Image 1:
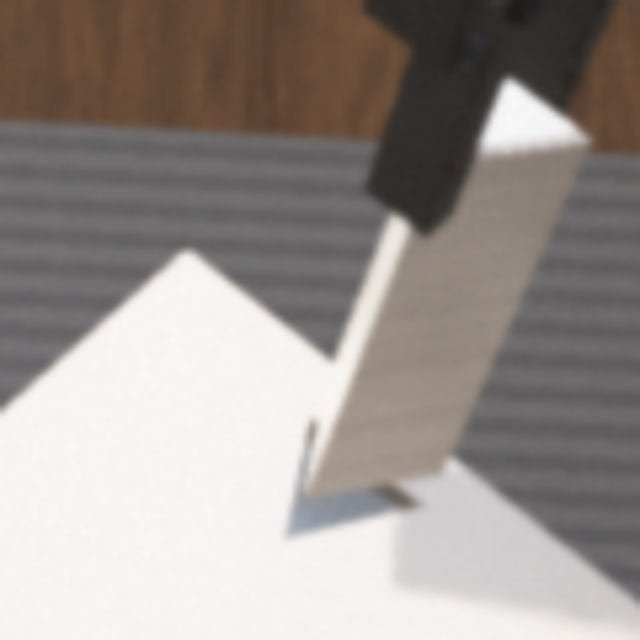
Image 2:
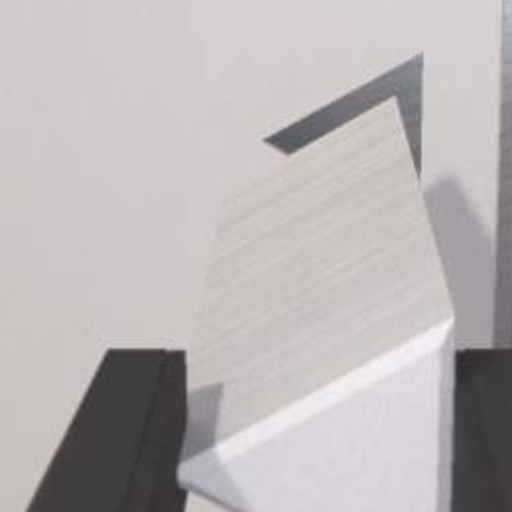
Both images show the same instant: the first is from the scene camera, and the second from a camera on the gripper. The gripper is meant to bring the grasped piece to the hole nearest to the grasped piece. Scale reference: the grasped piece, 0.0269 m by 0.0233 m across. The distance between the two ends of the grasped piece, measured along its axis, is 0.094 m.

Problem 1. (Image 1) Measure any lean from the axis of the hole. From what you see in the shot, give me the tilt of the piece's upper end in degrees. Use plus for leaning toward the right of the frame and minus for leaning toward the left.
5°
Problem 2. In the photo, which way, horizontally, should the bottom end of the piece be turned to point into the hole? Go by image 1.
Right
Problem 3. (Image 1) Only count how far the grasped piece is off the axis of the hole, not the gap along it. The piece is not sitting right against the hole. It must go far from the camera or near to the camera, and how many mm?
Far from the camera, by 3.2 mm.
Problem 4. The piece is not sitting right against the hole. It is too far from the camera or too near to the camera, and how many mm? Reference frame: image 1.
Too near to the camera, by 3.2 mm.
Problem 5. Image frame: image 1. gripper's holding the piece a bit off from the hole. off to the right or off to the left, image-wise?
to the right
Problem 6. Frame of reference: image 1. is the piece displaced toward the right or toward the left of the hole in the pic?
toward the right
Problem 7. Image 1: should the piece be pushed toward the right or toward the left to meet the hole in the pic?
toward the left
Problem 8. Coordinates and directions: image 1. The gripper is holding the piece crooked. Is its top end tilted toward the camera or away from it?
away
